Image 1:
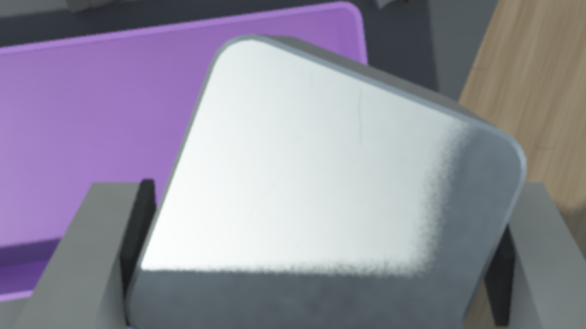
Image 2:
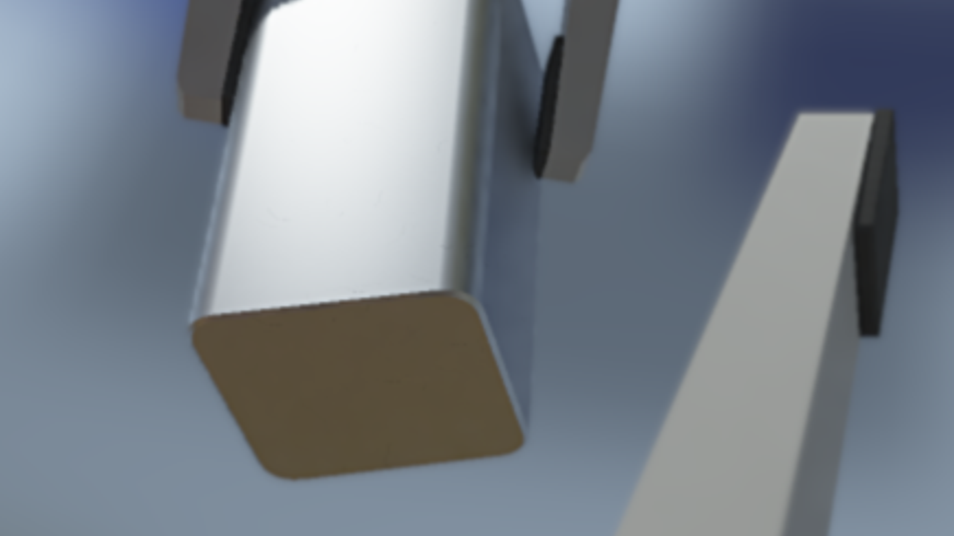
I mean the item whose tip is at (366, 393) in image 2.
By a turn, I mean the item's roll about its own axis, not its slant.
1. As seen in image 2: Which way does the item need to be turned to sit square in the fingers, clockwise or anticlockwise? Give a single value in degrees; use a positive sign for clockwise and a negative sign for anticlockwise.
+21
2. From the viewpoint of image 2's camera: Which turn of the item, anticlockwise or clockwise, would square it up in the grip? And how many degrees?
21° clockwise
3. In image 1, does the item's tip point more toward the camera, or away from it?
Away
